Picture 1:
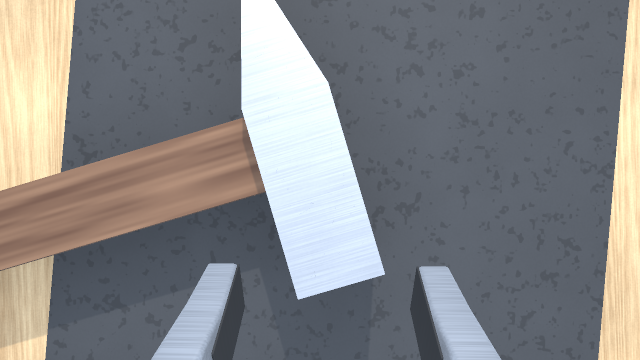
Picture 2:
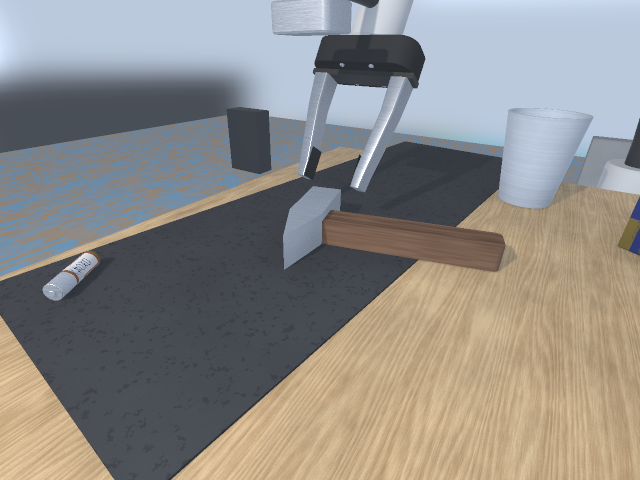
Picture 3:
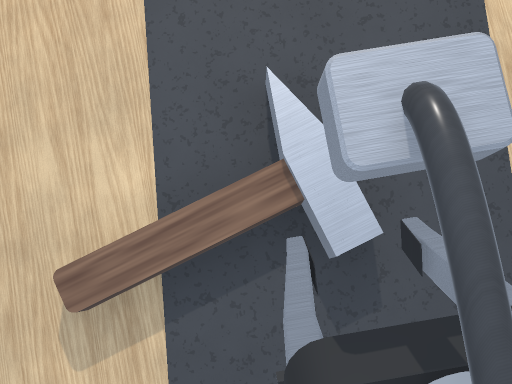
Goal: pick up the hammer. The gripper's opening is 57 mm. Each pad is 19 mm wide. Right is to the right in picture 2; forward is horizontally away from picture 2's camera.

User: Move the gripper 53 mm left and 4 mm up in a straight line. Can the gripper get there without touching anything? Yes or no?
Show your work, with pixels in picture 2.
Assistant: Path of the gripper's tip: [330, 182] to [280, 178]
Height above the table: 39 mm to 43 mm
Nothing is in the way.
Answer: Yes
